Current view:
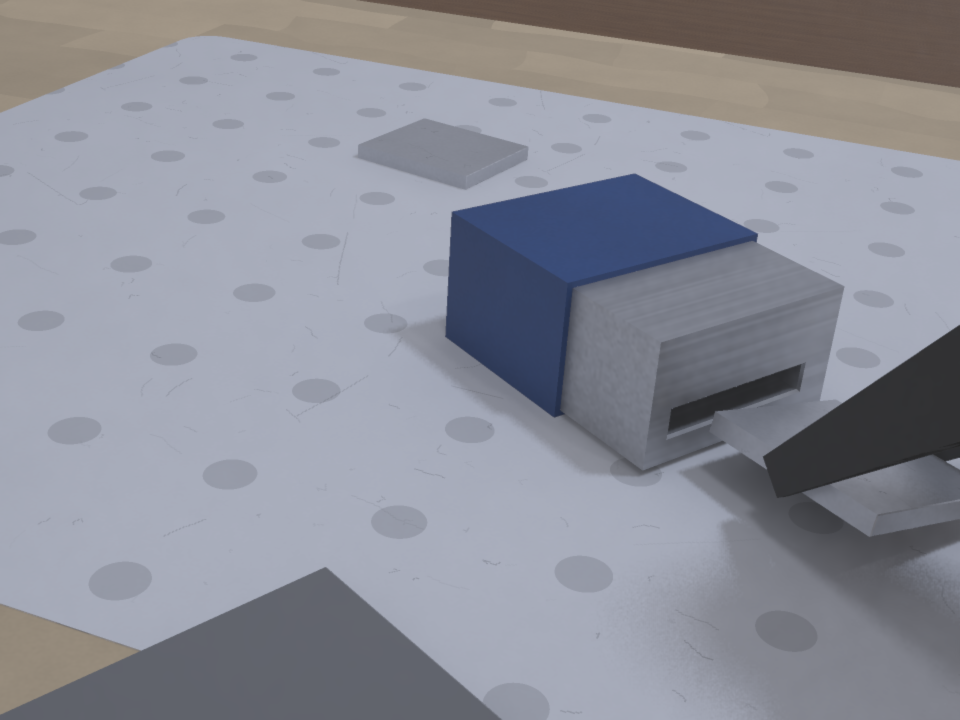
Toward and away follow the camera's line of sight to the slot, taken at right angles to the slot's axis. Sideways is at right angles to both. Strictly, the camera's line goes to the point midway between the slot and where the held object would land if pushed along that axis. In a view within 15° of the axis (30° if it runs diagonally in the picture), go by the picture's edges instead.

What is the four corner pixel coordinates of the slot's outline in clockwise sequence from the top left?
(673, 410), (803, 365), (798, 390), (669, 436)

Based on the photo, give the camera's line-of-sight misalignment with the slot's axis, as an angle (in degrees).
56

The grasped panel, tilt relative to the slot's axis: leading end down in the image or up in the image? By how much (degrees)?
0°

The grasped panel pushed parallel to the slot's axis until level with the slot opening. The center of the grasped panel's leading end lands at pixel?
(752, 400)

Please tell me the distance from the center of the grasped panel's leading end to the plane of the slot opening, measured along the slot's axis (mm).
5.7

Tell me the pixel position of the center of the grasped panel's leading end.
(774, 414)

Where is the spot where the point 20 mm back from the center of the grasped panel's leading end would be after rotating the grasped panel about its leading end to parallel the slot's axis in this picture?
(857, 465)

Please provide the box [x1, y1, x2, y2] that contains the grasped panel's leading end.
[708, 399, 835, 431]

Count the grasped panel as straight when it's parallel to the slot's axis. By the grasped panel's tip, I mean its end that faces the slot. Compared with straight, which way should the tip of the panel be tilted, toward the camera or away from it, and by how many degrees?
Toward the camera, 3°

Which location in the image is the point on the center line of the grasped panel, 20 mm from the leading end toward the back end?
(854, 463)

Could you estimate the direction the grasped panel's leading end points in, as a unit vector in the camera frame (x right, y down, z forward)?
[-0.54, -0.40, 0.74]

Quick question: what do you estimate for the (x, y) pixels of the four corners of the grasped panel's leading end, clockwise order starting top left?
(714, 411), (835, 399), (829, 417), (708, 431)

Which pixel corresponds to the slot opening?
(738, 399)

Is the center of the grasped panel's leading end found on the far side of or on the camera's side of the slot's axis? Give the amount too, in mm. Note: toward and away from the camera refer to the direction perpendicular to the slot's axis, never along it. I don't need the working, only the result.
4.1 mm to the far side

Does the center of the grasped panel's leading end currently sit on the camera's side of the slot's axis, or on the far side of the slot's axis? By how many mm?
4.1 mm to the far side

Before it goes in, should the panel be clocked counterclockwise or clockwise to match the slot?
counterclockwise

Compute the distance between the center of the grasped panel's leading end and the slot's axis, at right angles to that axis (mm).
4.3
